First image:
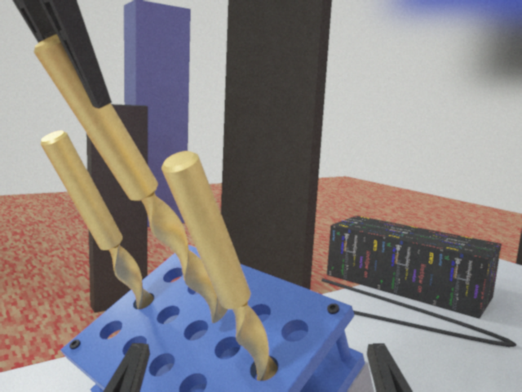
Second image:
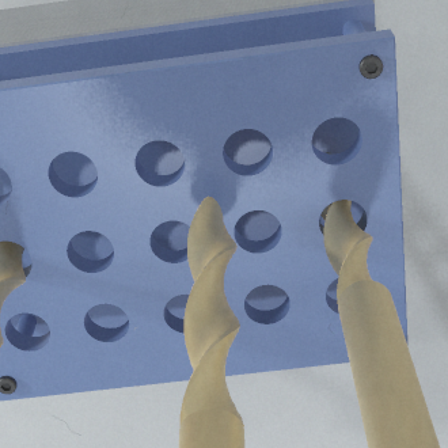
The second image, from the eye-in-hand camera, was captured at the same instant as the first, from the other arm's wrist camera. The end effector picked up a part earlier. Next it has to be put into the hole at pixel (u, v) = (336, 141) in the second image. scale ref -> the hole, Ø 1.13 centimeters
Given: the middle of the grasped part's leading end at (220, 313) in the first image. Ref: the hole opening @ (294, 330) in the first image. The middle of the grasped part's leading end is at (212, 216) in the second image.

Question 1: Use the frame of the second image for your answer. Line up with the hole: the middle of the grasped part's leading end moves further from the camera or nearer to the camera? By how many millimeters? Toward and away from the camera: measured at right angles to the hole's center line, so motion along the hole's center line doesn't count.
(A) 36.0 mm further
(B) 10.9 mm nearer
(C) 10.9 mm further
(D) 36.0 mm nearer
B

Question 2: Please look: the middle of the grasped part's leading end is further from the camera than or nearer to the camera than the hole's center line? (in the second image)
Further

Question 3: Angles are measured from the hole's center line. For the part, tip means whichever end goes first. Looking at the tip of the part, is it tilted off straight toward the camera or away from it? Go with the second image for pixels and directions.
Toward
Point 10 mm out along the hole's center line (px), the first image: (289, 313)
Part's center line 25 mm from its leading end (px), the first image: (195, 273)
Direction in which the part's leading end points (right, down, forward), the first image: [0.34, 0.76, 0.55]
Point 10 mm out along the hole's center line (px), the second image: (342, 158)
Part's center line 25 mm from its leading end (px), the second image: (212, 281)
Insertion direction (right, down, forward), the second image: [0.00, -0.49, 0.87]
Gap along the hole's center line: 6.9 mm
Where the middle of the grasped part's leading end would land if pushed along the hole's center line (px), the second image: (212, 204)
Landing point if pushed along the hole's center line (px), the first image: (225, 324)

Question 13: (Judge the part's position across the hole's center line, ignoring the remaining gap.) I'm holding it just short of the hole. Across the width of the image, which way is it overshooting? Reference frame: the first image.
To the left.

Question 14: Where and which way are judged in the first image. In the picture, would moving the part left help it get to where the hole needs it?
No

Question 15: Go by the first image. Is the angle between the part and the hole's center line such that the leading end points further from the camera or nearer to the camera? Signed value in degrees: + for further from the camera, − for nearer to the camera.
+3

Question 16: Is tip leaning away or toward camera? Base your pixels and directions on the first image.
away
